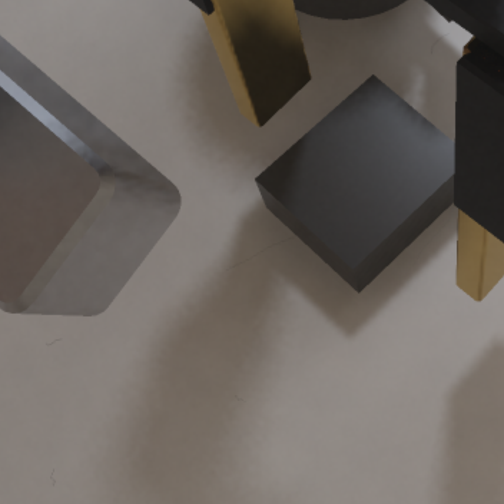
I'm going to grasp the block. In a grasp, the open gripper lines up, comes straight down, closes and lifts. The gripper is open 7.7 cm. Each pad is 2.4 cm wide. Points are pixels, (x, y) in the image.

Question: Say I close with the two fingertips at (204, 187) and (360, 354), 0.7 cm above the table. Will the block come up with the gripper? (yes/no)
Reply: no
